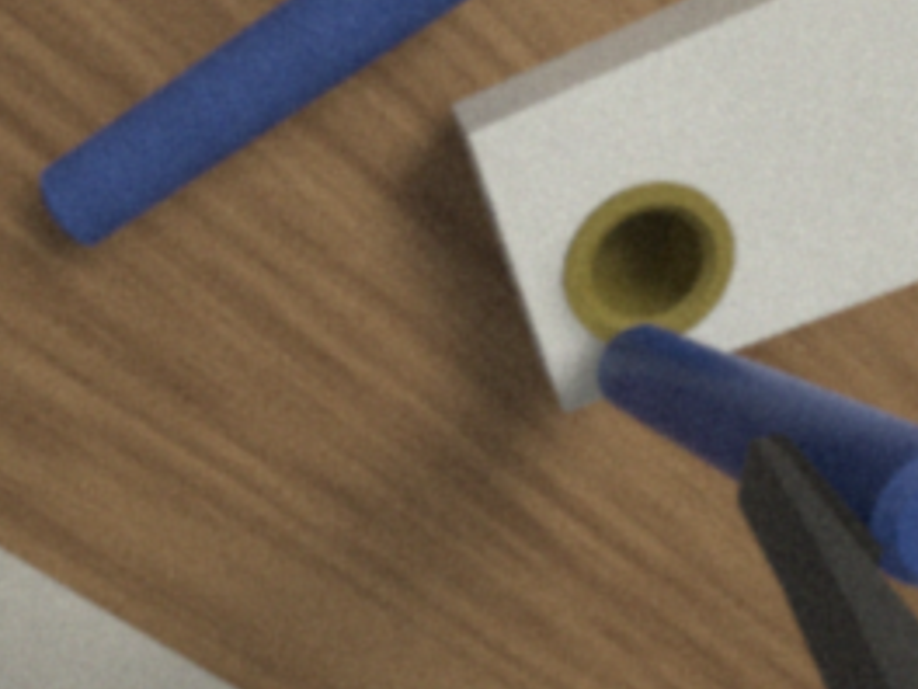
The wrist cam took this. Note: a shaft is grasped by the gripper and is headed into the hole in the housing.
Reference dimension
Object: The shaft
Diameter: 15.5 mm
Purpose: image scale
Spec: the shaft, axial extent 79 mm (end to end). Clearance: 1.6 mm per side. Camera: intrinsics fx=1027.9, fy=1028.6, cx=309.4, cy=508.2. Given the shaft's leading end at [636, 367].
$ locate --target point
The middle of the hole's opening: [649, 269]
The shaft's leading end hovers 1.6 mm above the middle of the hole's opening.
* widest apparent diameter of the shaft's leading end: 73 px
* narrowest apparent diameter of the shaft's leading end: 64 px
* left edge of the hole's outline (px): [593, 269]
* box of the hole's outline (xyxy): [592, 213, 706, 322]
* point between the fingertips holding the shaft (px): [847, 465]
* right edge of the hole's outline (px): [705, 269]
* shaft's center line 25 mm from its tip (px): [704, 400]
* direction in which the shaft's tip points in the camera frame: [-0.11, -0.33, 0.94]
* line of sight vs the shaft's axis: 26°
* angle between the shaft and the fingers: 14°
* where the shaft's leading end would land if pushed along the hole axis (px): [634, 363]

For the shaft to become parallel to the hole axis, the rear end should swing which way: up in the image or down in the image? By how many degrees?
12° down

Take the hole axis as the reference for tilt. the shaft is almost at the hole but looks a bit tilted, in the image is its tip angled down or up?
its tip is angled down.

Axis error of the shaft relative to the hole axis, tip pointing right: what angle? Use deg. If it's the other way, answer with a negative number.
-6

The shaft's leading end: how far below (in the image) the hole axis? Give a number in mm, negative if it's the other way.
+16.8

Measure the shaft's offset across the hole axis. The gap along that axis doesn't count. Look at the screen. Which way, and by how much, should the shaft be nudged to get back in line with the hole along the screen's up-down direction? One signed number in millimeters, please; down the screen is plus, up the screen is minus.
-16.8 mm
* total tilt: 14°
